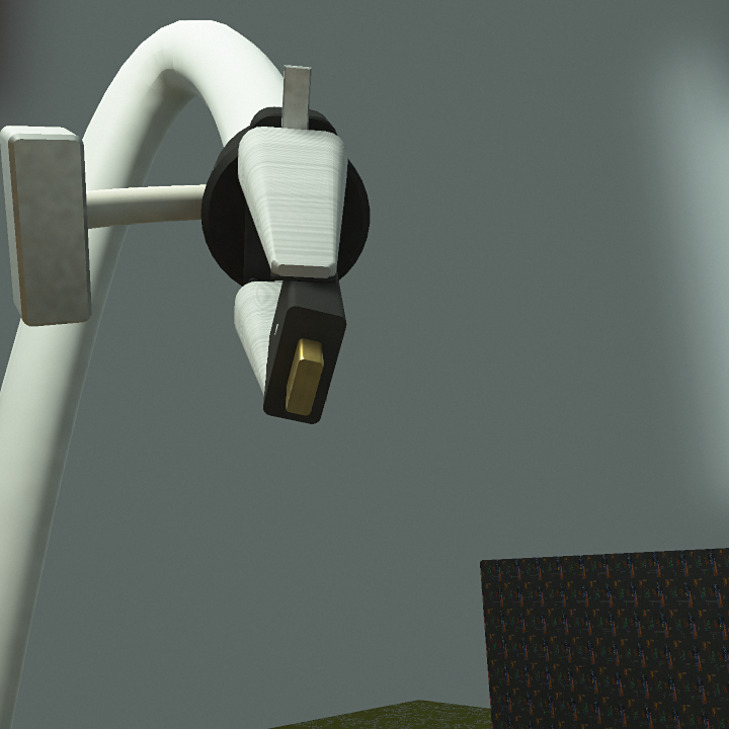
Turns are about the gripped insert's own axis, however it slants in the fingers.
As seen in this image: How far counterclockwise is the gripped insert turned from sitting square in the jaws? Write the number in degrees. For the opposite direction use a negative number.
-10.5
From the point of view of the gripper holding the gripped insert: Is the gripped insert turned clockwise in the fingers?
No
